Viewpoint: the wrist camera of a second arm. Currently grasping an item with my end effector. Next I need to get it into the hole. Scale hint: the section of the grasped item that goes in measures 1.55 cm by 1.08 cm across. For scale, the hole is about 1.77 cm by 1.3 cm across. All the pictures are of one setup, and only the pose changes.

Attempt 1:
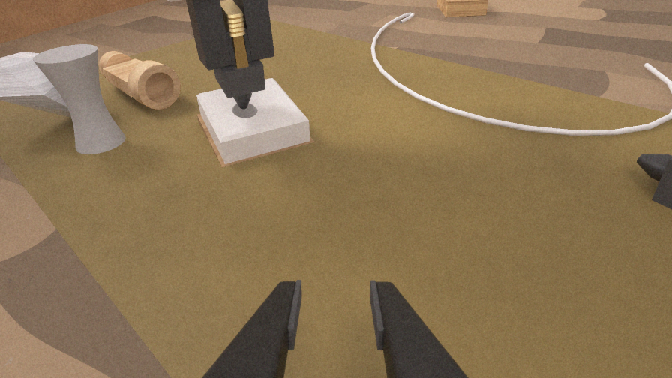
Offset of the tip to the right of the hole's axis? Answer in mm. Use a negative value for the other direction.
-0.6
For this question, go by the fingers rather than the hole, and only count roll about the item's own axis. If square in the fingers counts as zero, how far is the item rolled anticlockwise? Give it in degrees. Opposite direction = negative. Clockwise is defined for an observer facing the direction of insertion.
0.0
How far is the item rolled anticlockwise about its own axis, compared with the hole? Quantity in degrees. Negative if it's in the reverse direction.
1.3
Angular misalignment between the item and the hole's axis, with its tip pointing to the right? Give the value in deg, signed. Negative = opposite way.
-1.2
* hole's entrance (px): (244, 110)

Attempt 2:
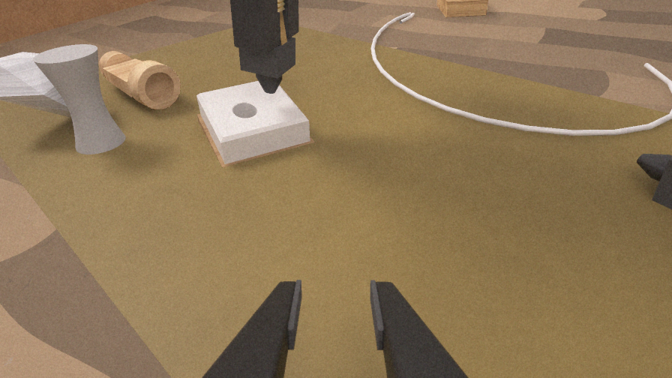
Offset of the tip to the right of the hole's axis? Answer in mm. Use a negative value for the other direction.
15.1
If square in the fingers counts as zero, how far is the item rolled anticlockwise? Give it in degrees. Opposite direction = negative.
0.0
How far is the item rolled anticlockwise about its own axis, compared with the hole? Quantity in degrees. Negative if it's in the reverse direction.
41.8
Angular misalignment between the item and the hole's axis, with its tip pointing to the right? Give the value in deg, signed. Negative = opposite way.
-3.4
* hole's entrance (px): (244, 110)

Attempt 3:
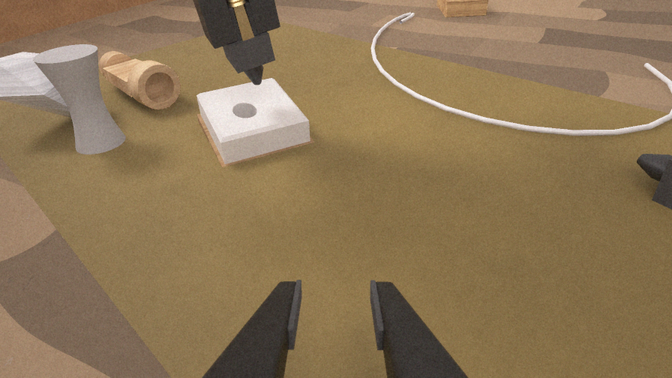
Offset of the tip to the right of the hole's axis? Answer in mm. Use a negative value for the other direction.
8.9
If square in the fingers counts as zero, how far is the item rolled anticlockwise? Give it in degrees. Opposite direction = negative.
0.3
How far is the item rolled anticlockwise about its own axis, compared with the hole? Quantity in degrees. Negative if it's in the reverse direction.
0.3
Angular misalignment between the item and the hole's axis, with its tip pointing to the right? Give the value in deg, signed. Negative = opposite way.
7.9
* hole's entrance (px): (244, 110)

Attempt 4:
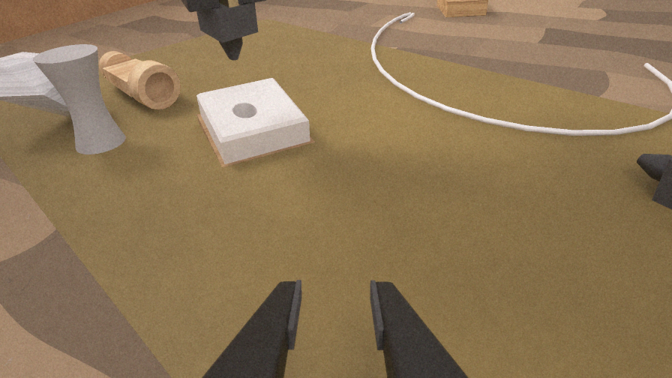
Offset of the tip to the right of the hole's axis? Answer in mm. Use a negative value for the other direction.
-1.6
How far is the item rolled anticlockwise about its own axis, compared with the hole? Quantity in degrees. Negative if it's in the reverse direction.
14.9
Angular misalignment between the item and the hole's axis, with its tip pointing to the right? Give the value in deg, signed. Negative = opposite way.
0.0
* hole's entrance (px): (244, 110)
